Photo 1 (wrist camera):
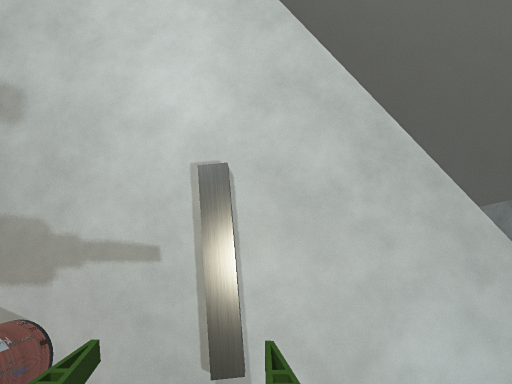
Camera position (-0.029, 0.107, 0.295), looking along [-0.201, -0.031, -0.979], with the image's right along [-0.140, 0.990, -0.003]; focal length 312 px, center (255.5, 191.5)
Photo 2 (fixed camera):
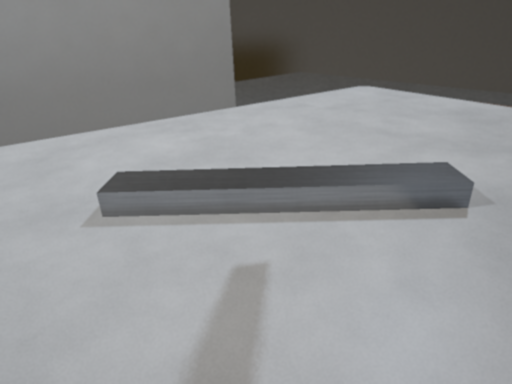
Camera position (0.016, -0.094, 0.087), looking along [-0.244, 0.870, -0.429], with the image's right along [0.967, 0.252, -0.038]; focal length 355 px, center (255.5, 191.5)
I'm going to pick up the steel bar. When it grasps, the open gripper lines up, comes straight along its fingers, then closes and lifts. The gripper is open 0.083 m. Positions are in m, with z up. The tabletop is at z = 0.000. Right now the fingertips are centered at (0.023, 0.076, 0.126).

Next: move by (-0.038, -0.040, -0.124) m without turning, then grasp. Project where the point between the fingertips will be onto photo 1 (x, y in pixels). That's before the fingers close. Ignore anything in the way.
(178, 260)

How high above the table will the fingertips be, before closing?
0.002 m

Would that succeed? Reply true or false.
false
